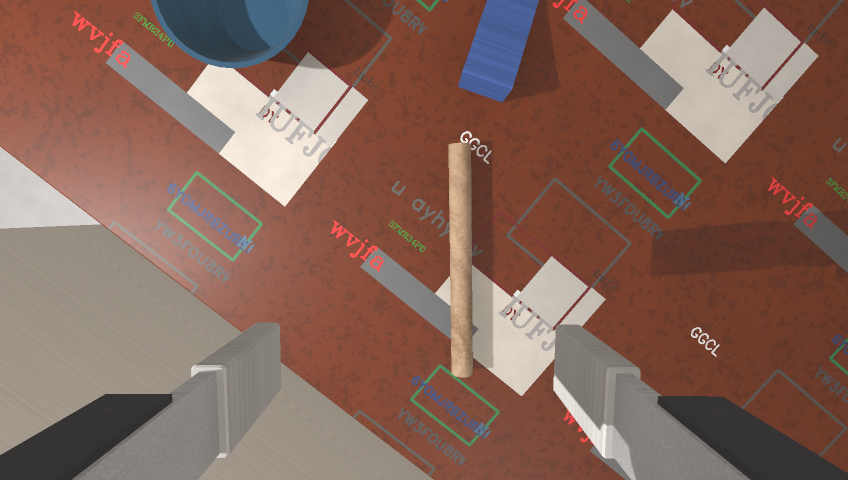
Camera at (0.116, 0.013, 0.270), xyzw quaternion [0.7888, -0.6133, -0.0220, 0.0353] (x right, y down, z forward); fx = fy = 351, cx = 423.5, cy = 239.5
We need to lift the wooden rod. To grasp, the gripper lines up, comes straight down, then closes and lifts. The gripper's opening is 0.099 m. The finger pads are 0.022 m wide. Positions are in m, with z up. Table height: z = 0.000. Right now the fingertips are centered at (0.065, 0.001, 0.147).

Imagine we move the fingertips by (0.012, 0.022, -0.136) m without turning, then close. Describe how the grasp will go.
A finger hits the wooden rod on the way in.

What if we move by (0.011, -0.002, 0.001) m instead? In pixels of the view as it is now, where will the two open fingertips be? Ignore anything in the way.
(292, 330) and (569, 332)

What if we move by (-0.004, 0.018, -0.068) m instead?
(296, 304) and (475, 306)
